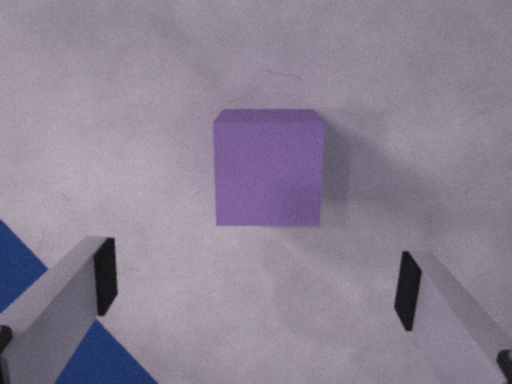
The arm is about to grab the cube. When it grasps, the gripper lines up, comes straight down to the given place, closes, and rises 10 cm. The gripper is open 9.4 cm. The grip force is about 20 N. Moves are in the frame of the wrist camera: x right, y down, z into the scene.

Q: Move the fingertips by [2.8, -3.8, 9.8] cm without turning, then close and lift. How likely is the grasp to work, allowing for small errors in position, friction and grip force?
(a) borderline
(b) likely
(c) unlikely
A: a
